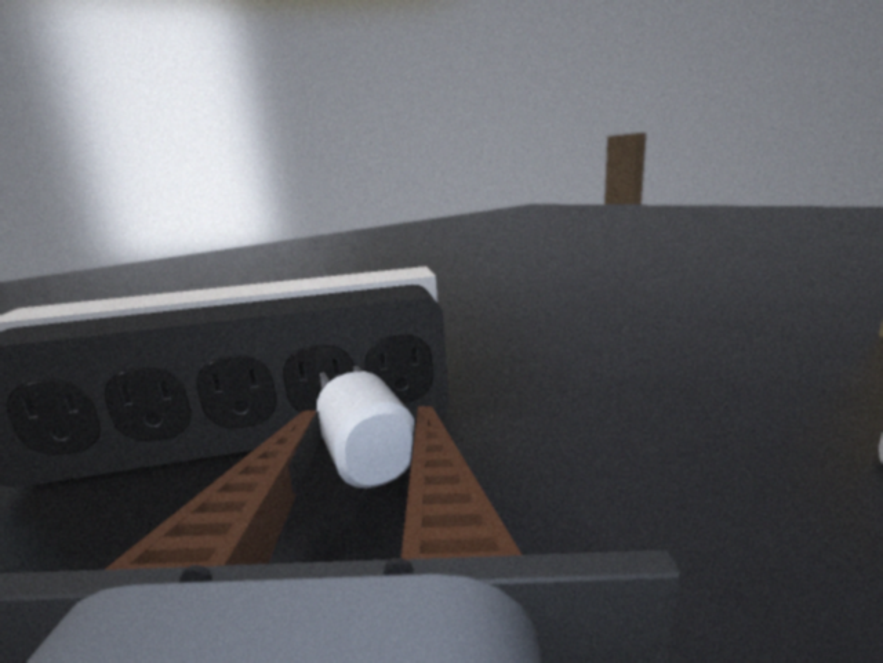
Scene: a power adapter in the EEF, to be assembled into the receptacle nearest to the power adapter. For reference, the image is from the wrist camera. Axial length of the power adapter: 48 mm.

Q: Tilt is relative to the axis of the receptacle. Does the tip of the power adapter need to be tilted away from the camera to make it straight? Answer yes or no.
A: no
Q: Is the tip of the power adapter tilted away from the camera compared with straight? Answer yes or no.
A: yes
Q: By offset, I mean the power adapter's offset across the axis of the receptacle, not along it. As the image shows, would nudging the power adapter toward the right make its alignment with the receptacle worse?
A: Yes
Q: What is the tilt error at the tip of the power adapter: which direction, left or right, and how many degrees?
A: Left, 13.3°
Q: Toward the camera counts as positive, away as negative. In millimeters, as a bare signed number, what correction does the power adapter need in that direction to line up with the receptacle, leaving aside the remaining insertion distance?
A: 1
